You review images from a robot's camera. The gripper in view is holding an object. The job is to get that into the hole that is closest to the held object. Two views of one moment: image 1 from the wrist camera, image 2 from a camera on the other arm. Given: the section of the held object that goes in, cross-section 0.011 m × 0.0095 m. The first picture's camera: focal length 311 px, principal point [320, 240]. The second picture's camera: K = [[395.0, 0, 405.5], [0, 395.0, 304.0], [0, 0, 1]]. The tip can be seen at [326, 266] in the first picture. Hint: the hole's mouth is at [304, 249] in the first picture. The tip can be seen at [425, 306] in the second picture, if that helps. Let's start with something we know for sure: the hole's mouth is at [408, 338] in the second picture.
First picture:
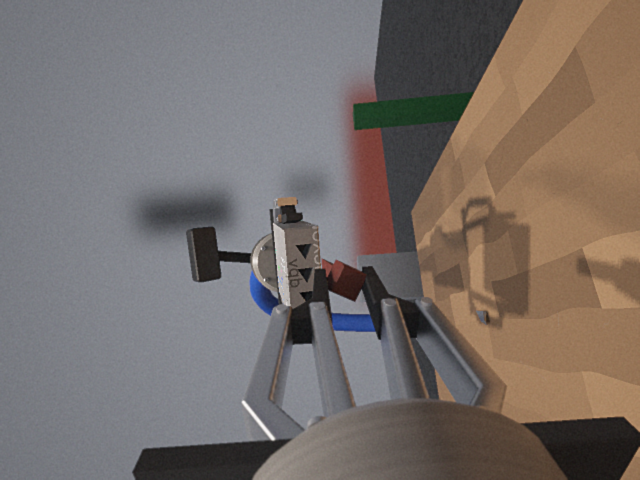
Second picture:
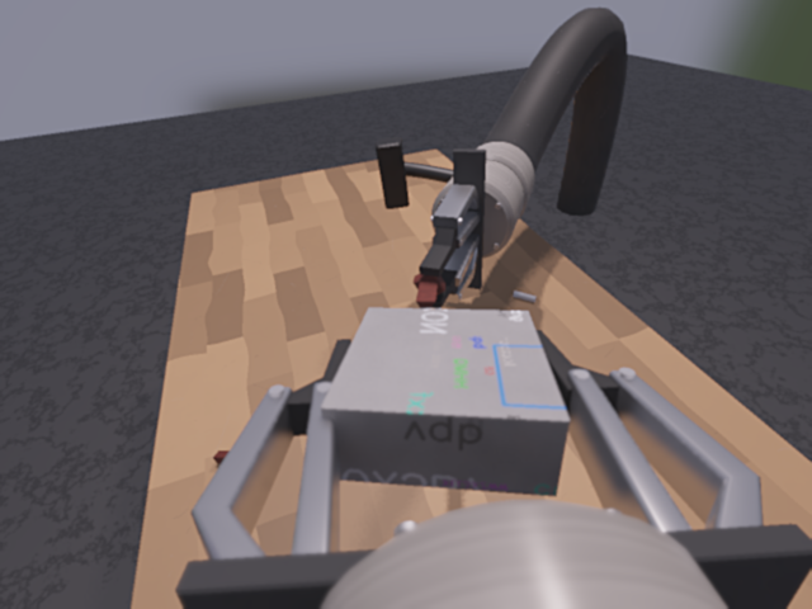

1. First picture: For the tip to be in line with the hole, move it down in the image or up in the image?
up
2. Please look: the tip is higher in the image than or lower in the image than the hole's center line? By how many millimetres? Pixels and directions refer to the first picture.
3.7 mm lower
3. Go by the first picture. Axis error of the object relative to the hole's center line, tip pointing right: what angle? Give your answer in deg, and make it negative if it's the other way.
0
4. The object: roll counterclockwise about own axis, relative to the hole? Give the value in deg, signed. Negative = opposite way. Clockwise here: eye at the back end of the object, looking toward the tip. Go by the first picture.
-30
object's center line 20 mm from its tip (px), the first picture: [336, 273]
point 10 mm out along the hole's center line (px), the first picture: [307, 251]
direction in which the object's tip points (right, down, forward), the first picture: [-0.24, -0.12, 0.96]
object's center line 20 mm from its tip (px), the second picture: [427, 292]
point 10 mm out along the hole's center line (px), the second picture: [411, 328]
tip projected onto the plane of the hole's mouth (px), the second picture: [418, 348]
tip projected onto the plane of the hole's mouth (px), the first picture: [311, 254]
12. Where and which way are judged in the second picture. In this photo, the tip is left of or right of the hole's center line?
right
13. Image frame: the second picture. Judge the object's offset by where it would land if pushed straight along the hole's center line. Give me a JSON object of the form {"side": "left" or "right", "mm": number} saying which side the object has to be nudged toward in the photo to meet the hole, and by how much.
{"side": "left", "mm": 4.9}
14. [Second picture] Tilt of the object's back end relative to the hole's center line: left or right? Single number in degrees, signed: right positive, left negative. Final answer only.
0
